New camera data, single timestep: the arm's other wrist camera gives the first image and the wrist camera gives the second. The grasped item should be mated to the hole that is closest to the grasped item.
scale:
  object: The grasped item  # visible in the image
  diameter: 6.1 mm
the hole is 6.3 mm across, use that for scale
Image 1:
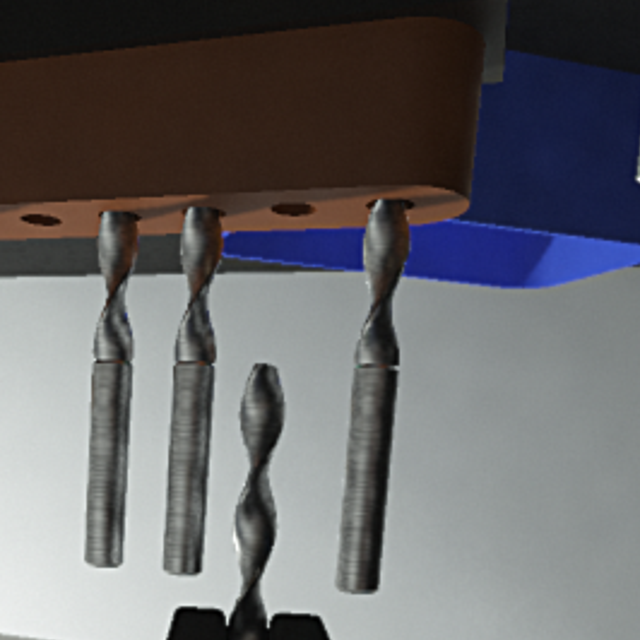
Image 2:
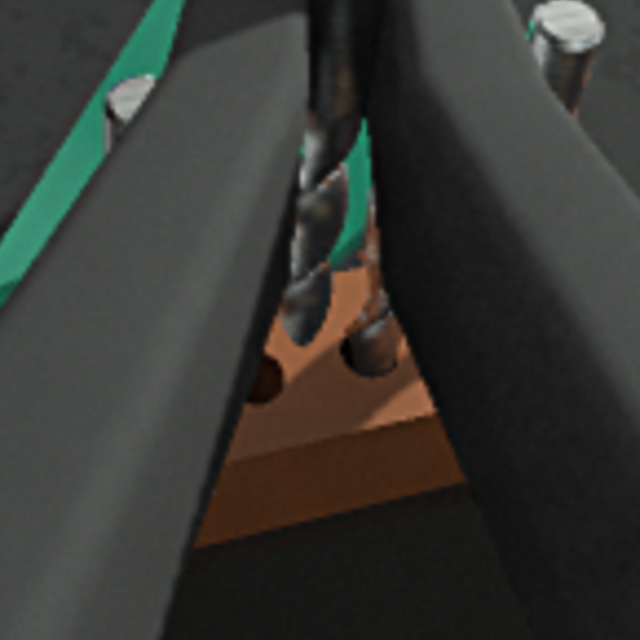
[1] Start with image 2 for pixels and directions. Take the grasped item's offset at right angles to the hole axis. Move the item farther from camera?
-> Yes
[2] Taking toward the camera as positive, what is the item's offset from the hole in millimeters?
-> 5.3 mm
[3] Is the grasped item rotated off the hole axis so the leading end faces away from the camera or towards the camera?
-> away
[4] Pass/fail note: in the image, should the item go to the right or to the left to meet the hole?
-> To the left
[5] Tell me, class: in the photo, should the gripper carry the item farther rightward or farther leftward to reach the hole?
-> It should carry it farther leftward.
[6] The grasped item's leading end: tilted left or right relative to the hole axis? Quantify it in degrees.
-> left, 0.4°
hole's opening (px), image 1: [293, 209]
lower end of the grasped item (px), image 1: [265, 366]
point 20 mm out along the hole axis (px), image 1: [282, 361]
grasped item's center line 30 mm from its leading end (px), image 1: [250, 592]
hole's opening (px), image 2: [255, 377]
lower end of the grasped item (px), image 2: [294, 319]
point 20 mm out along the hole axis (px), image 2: [266, 274]
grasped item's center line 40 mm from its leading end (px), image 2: [333, 67]
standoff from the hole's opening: 21.5 mm
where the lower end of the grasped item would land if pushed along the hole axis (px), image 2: [279, 428]
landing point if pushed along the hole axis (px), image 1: [277, 196]
